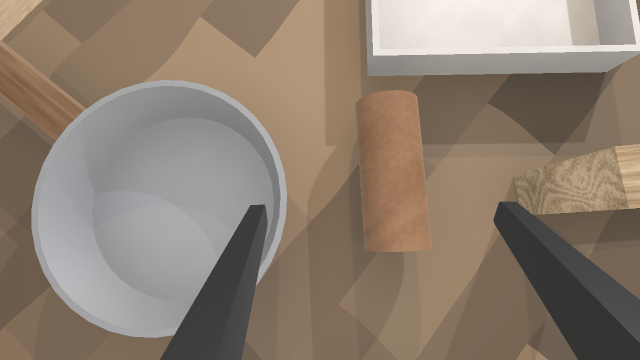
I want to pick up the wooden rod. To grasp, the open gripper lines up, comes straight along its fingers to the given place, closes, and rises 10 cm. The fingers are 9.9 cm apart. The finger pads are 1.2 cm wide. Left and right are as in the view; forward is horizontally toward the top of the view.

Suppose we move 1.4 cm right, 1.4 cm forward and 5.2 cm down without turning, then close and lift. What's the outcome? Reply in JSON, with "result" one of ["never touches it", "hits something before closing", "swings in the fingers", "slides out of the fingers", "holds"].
{"result": "holds"}

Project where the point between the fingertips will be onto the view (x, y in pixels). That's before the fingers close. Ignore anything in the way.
(389, 193)

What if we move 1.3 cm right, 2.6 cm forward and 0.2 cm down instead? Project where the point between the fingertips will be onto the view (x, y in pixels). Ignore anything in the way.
(406, 153)

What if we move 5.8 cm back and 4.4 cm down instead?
(370, 324)

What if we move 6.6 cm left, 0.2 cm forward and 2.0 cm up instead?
(212, 205)
